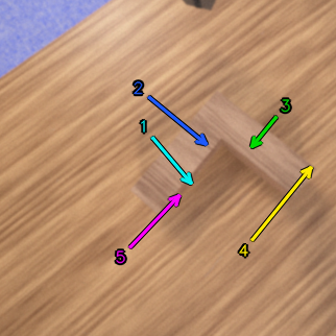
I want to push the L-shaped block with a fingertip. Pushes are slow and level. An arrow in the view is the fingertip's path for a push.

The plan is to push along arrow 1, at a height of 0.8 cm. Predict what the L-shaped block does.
It slides, and turns counterclockwise by about 35° (seen from above).
